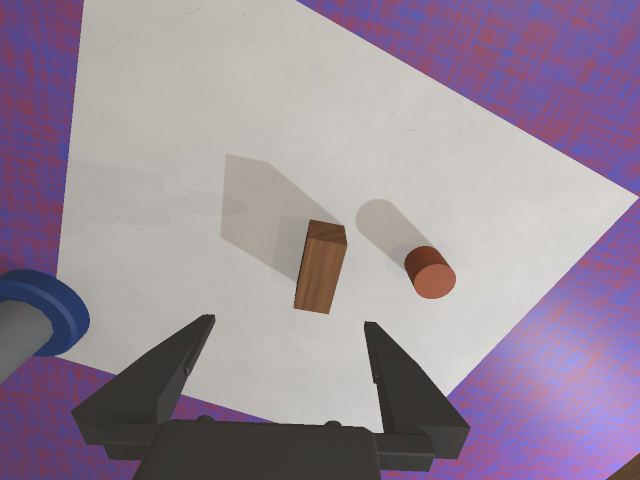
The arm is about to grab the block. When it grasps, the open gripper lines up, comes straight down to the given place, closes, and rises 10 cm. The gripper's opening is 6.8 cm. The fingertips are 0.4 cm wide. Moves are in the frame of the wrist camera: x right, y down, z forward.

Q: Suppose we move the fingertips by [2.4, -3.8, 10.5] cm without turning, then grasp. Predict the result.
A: It's held firmly, and lifts cleanly.
